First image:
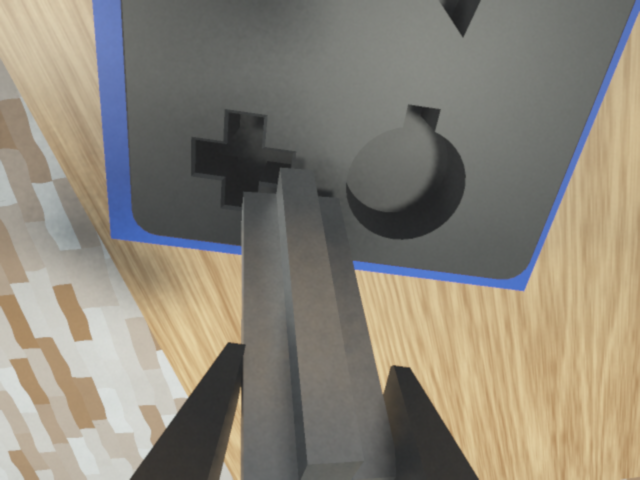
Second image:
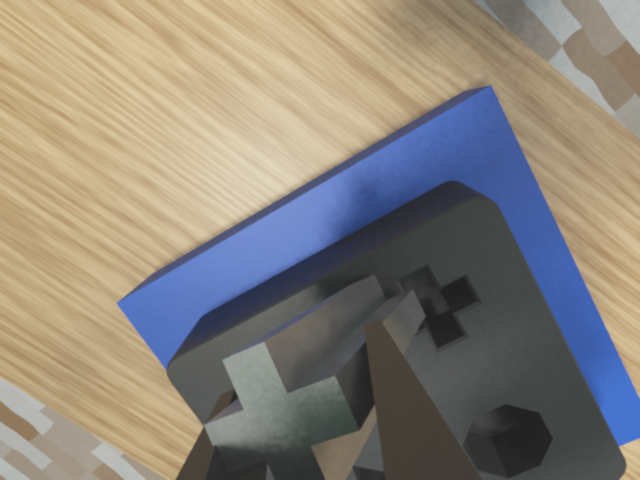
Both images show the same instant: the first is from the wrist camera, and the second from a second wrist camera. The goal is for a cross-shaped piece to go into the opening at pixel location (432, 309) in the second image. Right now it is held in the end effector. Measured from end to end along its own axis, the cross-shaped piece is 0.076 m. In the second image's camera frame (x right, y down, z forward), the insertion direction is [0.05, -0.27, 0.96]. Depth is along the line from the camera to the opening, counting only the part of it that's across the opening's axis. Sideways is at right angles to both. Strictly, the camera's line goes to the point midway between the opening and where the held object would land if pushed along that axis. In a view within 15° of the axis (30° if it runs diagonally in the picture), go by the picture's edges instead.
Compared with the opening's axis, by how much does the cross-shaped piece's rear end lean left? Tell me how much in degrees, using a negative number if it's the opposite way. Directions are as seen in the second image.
13

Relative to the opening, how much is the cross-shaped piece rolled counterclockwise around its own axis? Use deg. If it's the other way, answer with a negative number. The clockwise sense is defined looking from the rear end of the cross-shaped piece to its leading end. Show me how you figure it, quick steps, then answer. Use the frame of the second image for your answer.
Across its leading end, its midline runs from (362, 279) to (399, 357)
Matched to the opening, that would run from (361, 280) to (399, 357)
So it's rolled about 1° clockwise
So: -1

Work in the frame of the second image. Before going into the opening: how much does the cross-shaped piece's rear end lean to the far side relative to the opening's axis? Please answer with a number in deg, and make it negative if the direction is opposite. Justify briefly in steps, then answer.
Leading end at (380, 318)
50 mm back along its center line: (328, 372)
If it were straight, that would be at (398, 419)
The difference has a component of 53.8 px to the near side
At about 4.07 px/mm, that's 53.8 / 4.07 = 13.2 mm
Its rear end leans asin(13.2 / 50) = 15° that way, so its leading end points to the far side
So: -15
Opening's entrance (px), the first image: (242, 164)
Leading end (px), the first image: (290, 206)
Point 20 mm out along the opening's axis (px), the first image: (229, 187)
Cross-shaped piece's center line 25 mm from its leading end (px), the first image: (297, 271)
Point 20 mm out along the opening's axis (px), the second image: (445, 338)
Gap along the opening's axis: 6.7 mm
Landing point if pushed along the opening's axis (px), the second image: (378, 309)
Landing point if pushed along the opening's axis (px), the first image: (291, 198)

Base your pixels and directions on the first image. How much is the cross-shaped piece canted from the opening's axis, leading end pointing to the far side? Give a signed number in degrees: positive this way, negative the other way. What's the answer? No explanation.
-15

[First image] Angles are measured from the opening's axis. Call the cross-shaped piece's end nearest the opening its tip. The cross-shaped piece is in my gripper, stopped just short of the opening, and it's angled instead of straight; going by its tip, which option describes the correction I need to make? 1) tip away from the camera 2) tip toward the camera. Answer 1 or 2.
1

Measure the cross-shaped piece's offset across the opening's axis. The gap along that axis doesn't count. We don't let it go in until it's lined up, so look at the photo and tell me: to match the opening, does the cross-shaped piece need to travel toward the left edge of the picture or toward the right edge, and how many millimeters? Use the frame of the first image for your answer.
Toward the left edge, 17.1 mm

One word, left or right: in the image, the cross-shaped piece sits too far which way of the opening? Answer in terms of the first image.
right
